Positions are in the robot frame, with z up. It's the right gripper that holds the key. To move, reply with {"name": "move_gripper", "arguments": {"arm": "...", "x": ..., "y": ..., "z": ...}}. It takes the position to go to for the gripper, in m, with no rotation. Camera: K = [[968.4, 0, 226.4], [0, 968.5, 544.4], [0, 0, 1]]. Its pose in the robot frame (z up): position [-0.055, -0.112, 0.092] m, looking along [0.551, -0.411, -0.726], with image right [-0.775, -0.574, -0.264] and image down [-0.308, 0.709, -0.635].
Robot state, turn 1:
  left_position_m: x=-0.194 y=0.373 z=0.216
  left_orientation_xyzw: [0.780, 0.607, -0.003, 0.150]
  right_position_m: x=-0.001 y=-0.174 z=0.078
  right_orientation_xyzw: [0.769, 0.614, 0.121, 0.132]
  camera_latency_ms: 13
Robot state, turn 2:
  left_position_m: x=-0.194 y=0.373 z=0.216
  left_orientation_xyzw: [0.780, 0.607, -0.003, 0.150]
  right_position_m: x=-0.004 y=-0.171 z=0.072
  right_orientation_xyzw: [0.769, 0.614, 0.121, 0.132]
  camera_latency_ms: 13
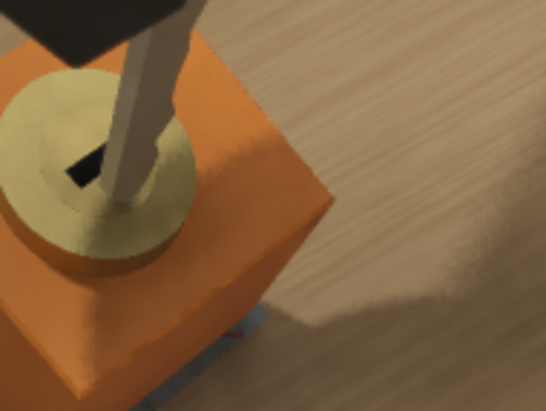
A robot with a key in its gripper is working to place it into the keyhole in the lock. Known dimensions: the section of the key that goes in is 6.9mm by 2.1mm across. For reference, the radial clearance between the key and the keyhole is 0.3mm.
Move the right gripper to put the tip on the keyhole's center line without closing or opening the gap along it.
{"name": "move_gripper", "arguments": {"arm": "right", "x": -0.001, "y": -0.172, "z": 0.075}}
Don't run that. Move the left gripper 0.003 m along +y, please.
{"name": "move_gripper", "arguments": {"arm": "left", "x": -0.194, "y": 0.376, "z": 0.216}}
